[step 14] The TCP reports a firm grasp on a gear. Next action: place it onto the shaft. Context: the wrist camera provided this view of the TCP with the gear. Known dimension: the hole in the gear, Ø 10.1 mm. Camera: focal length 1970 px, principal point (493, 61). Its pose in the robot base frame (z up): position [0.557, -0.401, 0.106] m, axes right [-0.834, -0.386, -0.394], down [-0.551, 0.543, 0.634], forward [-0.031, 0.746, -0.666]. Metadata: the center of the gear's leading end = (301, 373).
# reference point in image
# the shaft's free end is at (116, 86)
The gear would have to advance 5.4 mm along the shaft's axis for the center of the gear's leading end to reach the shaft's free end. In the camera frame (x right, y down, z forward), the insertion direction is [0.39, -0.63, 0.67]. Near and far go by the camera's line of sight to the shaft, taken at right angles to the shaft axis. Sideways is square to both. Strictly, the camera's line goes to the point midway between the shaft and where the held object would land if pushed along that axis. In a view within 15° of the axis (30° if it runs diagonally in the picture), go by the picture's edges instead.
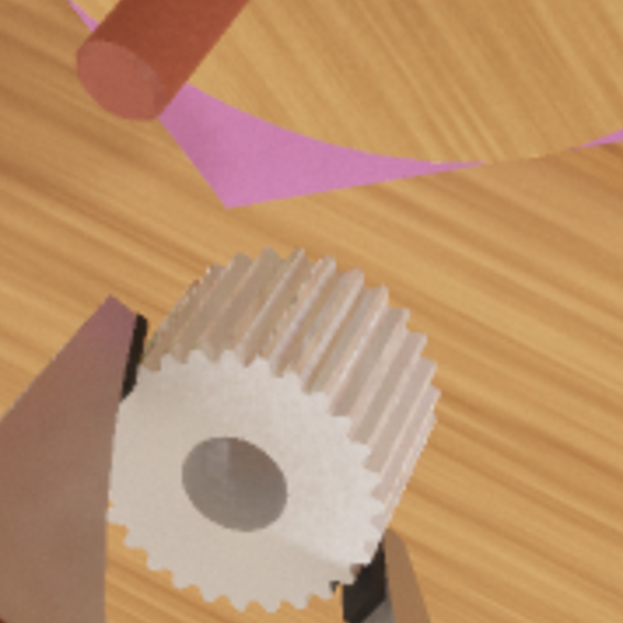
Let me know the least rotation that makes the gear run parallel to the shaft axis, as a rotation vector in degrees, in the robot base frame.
[-22, 0, 0]
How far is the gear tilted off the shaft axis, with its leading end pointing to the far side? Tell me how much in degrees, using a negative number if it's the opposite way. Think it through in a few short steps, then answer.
If it were straight, the gear would be seen about 59° from end-on
It's seen about 37° from end-on
Its rear end leans 59 - 37 = 22° to the near side, so its leading end points to the far side
=> +22
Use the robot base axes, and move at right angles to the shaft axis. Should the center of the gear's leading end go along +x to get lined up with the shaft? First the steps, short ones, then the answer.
Move right ≈ -30.4 mm, along [-1.00, 0.05, 0.00]
Move to the far side ≈ -14.4 mm, along [0.05, 1.00, 0.00]
x: -30.4 × -1.0 + -14.4 × 0.05 = 29.7 mm
=> yes
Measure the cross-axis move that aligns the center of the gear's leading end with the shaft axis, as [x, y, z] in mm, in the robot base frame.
[29.7, -15.8, 0.0]
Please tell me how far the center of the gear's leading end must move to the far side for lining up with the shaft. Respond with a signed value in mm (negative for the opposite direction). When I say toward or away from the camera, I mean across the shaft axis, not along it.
-14.4
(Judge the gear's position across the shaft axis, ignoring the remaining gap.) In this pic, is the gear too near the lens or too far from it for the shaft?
Too far
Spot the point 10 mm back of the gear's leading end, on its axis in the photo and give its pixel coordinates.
(268, 428)
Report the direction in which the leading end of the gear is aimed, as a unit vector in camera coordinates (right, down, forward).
[0.23, -0.38, 0.90]
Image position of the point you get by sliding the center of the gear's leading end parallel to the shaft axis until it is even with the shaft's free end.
(326, 333)
